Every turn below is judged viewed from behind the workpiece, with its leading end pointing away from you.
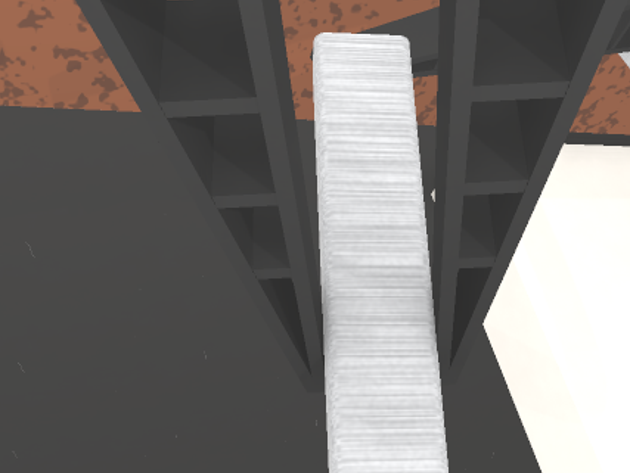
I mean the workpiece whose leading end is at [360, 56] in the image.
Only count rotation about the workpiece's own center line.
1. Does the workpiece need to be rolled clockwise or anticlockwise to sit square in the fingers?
Anticlockwise
